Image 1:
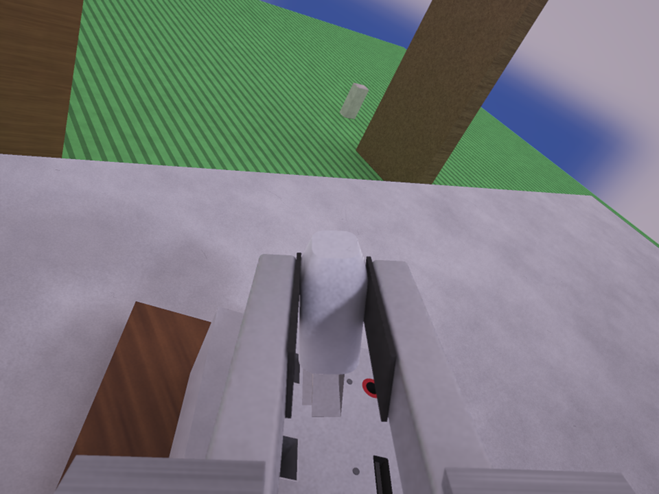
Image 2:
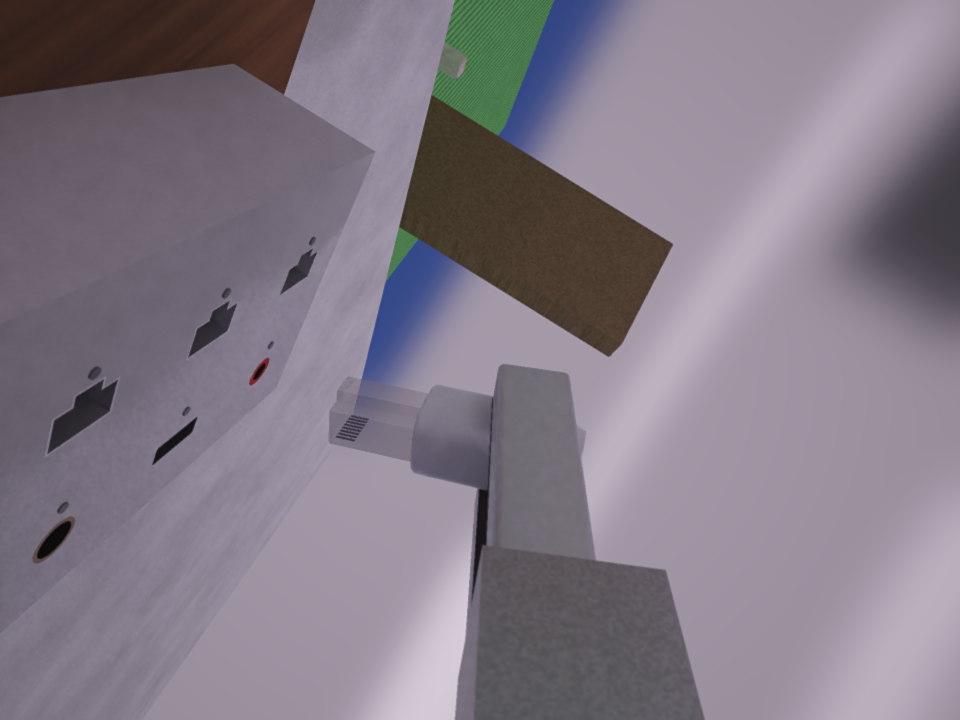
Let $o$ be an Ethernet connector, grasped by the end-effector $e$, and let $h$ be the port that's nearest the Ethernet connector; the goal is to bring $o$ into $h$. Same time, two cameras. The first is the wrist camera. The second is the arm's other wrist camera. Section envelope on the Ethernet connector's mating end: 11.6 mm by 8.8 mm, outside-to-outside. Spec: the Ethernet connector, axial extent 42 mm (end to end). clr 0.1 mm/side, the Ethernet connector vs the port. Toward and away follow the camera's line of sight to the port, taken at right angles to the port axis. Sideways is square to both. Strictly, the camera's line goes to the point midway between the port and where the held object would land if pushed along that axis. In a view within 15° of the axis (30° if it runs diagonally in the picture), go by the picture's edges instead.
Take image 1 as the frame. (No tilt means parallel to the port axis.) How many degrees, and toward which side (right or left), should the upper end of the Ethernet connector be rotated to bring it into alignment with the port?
20° to the right
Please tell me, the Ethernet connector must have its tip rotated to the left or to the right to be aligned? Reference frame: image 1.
To the left.
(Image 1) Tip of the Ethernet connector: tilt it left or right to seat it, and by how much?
Left by 20°
